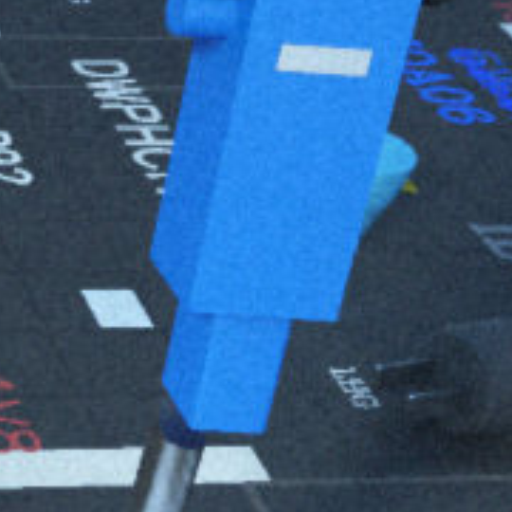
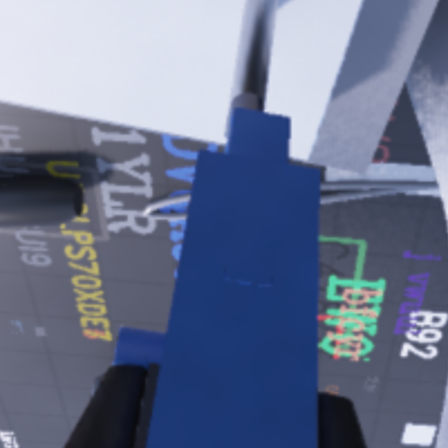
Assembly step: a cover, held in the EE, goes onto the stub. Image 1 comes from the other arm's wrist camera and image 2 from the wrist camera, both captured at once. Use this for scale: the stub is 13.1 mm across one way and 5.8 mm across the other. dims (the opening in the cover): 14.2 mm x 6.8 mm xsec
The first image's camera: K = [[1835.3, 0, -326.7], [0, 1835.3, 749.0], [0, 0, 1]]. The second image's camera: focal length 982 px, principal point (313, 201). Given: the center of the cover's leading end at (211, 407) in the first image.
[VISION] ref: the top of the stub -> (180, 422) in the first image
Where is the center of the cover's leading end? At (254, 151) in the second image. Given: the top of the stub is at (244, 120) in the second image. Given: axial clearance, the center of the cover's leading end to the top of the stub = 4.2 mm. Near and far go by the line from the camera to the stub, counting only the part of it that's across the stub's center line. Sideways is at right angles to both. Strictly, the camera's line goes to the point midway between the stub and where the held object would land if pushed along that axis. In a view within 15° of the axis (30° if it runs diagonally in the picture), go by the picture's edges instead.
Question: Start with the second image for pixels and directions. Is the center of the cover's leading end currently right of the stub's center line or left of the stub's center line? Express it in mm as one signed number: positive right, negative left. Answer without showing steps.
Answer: 2.4

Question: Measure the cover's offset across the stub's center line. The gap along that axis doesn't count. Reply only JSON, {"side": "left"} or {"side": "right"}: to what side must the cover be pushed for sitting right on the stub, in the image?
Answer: {"side": "left"}

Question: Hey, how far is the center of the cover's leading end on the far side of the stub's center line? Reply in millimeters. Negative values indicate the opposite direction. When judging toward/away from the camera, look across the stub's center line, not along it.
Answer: 2.8

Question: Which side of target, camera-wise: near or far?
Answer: Far.

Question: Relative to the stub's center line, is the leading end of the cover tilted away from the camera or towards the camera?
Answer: Away

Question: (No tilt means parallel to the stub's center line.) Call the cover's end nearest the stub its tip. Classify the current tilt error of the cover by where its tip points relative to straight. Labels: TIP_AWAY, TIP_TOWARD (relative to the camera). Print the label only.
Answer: TIP_AWAY

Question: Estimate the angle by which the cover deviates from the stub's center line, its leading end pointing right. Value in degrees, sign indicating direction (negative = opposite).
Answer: -1

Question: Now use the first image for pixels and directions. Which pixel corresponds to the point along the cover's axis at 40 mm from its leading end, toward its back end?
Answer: (284, 96)

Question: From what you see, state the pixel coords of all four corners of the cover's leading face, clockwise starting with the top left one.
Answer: (160, 381), (231, 385), (265, 435), (189, 430)

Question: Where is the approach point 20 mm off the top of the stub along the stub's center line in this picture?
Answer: (219, 289)

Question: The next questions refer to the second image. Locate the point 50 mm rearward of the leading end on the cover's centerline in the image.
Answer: (231, 380)

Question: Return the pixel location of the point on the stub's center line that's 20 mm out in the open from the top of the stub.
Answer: (231, 211)

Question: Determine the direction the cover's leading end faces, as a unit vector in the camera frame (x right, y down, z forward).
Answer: [0.01, -0.63, 0.77]

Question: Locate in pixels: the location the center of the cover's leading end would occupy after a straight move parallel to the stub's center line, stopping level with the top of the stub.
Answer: (256, 133)

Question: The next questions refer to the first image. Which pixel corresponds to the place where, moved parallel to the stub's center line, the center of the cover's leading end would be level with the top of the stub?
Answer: (203, 434)

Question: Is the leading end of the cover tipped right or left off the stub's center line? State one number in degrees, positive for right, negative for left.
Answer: 3

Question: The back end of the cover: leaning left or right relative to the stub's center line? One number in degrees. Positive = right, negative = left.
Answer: -3
